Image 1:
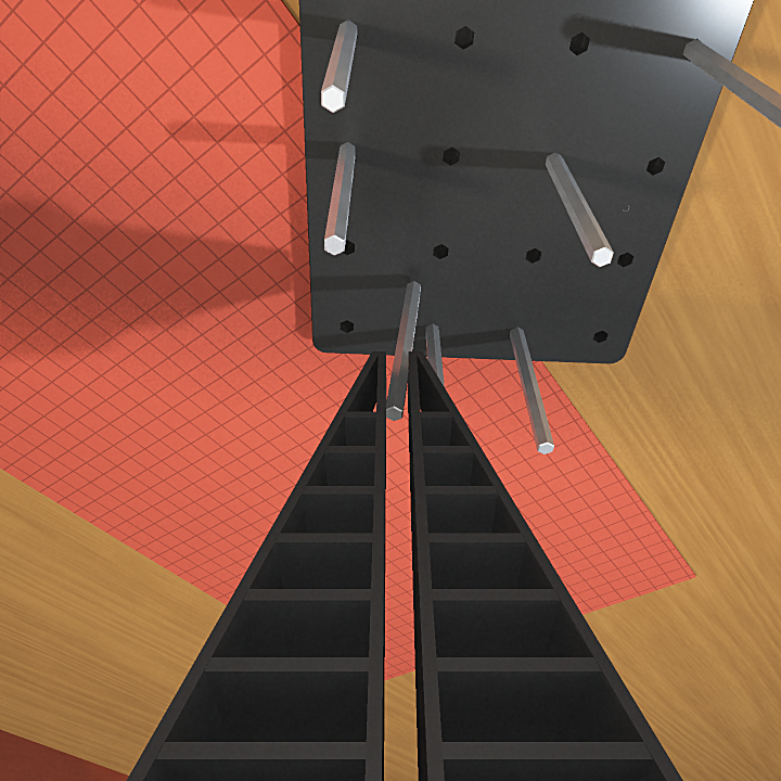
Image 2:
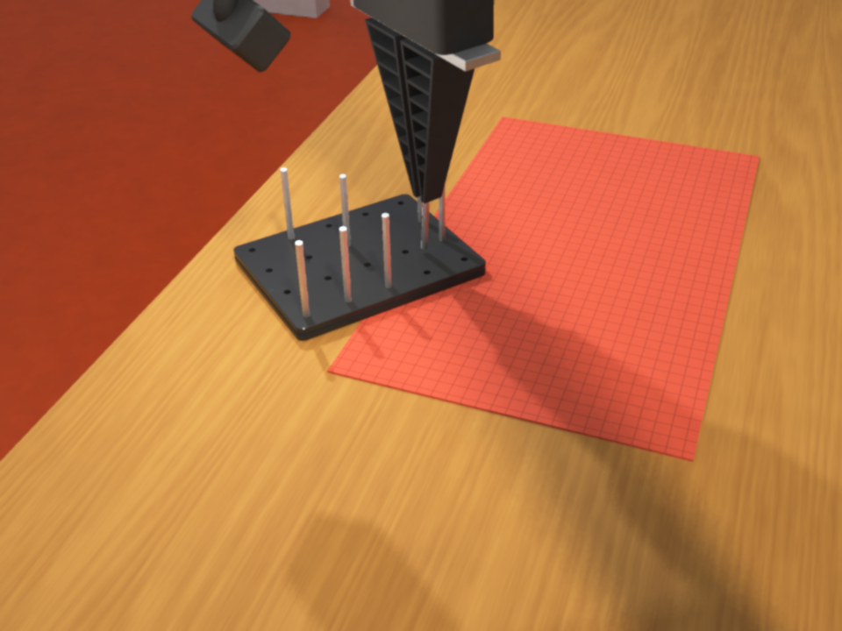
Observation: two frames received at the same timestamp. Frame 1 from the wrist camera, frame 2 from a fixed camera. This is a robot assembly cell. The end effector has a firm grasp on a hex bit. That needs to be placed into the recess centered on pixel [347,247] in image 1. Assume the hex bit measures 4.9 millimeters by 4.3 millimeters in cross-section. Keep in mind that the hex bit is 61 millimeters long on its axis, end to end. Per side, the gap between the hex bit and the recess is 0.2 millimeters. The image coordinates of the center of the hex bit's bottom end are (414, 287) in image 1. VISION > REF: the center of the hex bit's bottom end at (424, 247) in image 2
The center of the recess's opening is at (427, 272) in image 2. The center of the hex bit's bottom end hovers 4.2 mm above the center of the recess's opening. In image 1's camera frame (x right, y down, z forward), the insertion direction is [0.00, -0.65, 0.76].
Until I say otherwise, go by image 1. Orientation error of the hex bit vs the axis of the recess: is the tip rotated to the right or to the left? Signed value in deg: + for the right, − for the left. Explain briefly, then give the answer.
Tip at (414, 287)
50 mm back along its center line: (398, 387)
If it were straight, that would be at (419, 391)
The difference has a component of 21.2 px to the left
At about 3.91 px/mm, that's 21.2 / 3.91 = 5.4 mm
Its tail end leans asin(5.4 / 50) = 6° that way, so its tip points to the right
Answer: 6
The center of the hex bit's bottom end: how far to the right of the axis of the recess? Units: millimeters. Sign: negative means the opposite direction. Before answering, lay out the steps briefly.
Tip at (414, 287), recess at (347, 247)
Gap along the axis ≈ 4.2 mm
Pushed straight in, it lands at (413, 280)
Its miss has a component of 67.2 px to the right
Scale that way ≈ 3.18 px/mm
Offset = 67.2 / 3.18 = 21.1 mm
Answer: 21.1
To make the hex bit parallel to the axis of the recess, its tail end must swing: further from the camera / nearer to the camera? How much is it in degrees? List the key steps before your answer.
If it were straight, the hex bit would be seen about 32° from end-on
It's seen about 31° from end-on
Its tail end leans 32 - 31 = 1° nearer to the camera, so its tip points further from the camera
Answer: further, 1°
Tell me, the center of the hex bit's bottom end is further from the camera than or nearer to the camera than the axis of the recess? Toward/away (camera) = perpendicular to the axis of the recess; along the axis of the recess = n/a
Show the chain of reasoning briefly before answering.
Image 1: tip at (414, 287), recess at (347, 247)
Image 2: tip at (424, 247), recess at (427, 272)
Let g be the gap along the axis, d the offset away from image 1's camera, and s the offset to the right in image 1
s ≈ 21.1 mm
In image 1 it looks 9.5 mm out along the axis: 0.48 g + 0.87 d - 0.1 s = 9.5
In image 2 it looks 17.0 mm out along the axis: 0.82 g + 0.3 d + 0.49 s = 17.0
Solving: g = 4.1 mm, d = 11.1 mm
Answer: further
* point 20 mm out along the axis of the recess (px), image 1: (343, 281)
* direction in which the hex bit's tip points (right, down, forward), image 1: [0.11, -0.63, 0.77]
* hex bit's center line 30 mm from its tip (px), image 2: (425, 212)
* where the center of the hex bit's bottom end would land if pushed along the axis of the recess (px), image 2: (424, 252)
